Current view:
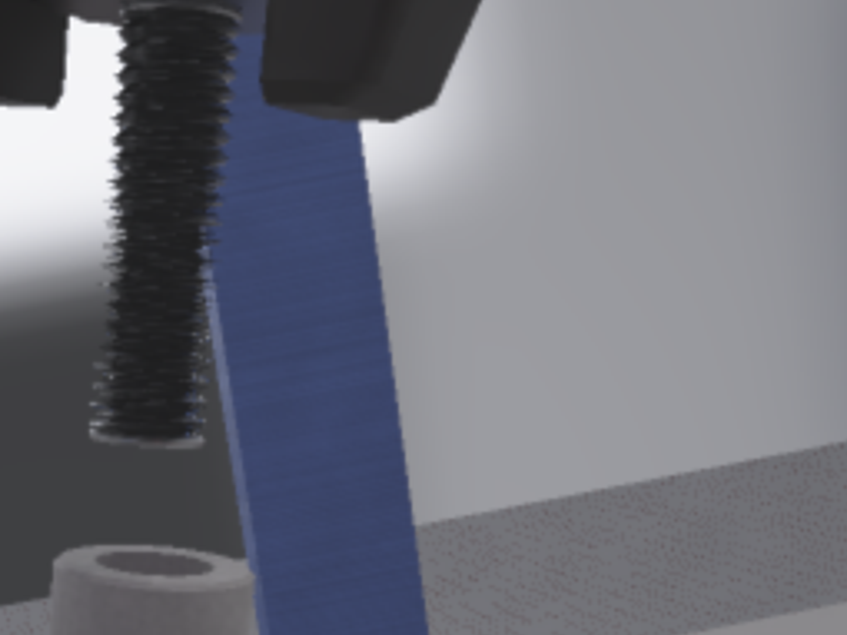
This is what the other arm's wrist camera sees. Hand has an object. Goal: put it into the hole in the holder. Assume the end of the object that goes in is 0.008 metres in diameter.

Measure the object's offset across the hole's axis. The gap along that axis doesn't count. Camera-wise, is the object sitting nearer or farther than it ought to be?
nearer
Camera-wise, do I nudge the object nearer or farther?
farther
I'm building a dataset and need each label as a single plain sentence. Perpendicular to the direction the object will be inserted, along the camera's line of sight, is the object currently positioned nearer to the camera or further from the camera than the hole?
It is positioned nearer to the camera.
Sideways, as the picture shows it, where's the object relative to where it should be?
Too far left
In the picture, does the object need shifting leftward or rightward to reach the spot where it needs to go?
It needs shifting rightward.
